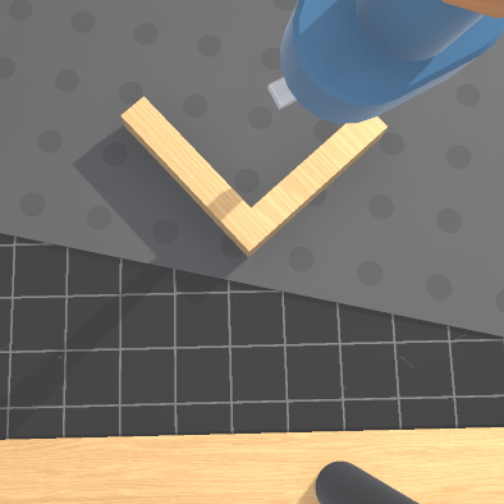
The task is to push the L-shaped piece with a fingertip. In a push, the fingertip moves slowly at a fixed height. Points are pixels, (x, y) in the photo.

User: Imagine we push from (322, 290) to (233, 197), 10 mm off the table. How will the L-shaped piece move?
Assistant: It slides, and turns clockwise by about 20° (seen from above).
